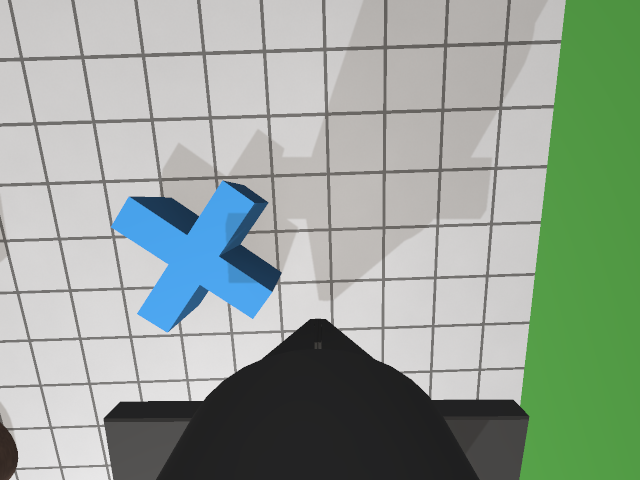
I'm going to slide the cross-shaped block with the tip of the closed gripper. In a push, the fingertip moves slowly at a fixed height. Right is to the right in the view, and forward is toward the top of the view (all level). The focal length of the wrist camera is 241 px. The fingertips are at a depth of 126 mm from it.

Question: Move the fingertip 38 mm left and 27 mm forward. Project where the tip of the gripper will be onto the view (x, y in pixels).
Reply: (243, 273)

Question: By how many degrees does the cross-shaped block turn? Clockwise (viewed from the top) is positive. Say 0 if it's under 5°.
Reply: 0

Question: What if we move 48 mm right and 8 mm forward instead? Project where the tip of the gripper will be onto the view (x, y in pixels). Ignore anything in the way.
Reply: (409, 309)
